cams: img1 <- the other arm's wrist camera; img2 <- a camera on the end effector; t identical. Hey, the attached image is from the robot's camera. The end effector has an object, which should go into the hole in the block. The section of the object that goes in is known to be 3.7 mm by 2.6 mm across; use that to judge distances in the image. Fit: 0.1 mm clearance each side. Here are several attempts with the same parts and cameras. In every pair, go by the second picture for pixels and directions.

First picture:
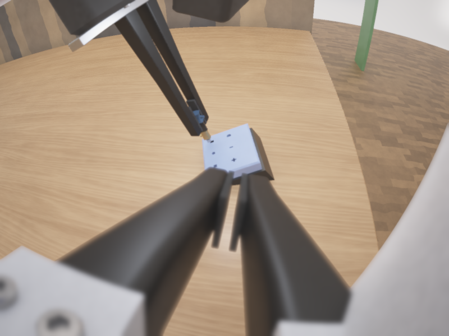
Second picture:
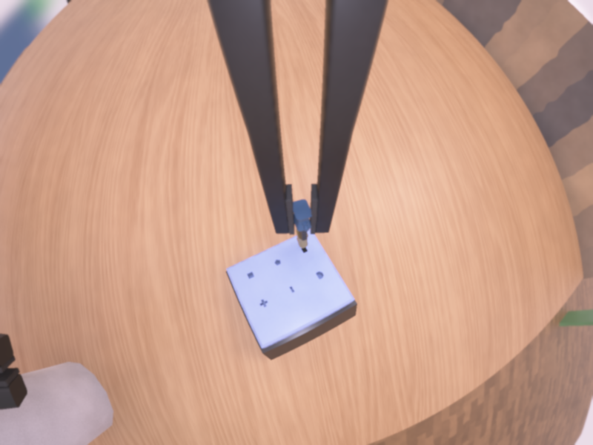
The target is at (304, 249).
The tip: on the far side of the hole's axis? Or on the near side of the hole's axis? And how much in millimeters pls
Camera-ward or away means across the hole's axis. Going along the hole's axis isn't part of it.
far side, 2 mm
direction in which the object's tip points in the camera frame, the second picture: [0.01, 0.50, 0.87]
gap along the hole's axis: 1 mm

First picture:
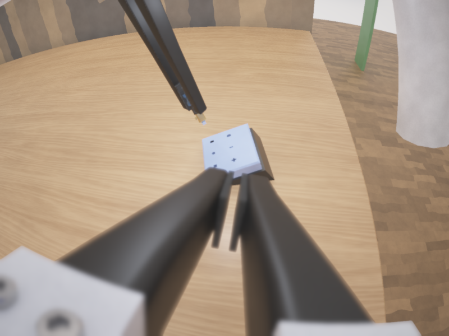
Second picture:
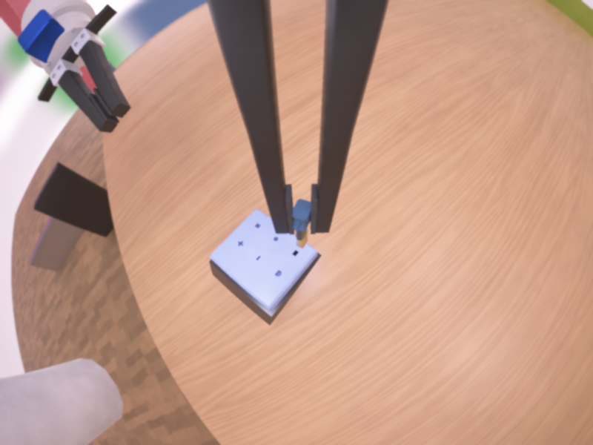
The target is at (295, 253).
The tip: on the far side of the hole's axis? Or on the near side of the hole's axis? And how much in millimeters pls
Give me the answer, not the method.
near side, 4 mm
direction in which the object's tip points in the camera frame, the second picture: [0.00, 0.51, 0.86]
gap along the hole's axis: 19 mm

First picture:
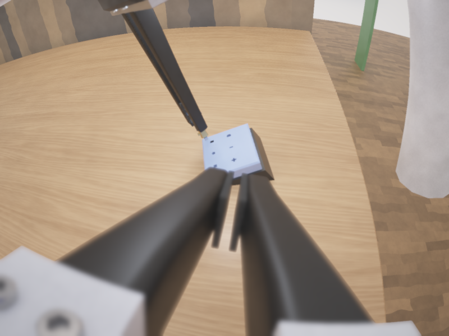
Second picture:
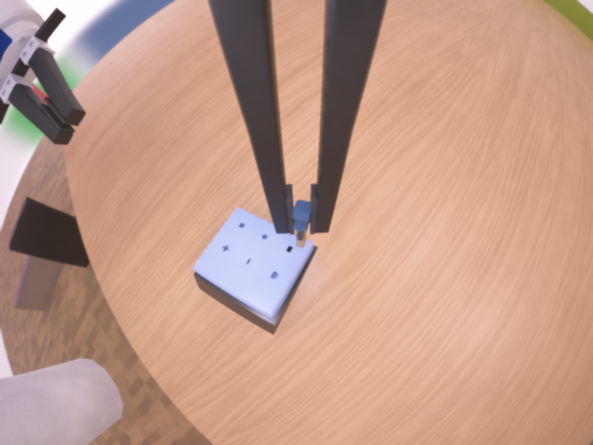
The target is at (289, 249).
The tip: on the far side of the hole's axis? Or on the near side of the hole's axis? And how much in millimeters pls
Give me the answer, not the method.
far side, 2 mm
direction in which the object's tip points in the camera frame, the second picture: [-0.02, 0.49, 0.87]
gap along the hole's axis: 1 mm

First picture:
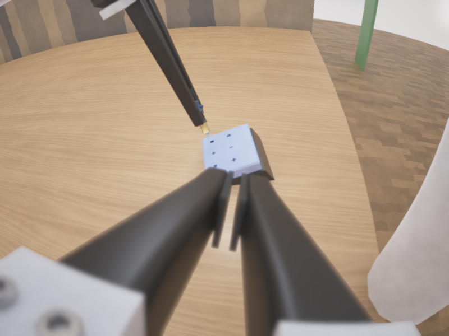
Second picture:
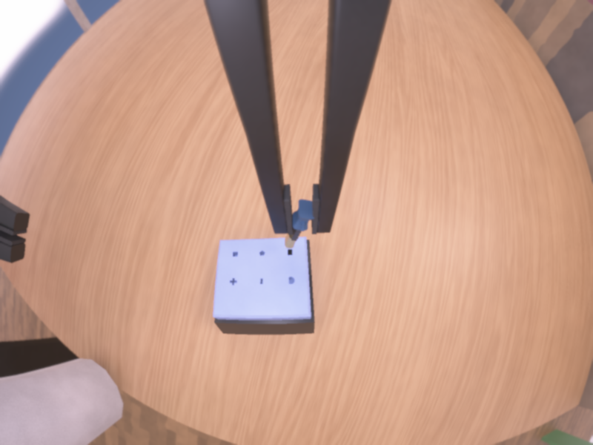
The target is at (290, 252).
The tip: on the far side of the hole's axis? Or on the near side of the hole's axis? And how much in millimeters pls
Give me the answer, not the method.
0 mm
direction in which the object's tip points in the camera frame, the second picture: [-0.29, 0.52, 0.81]
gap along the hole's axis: 8 mm
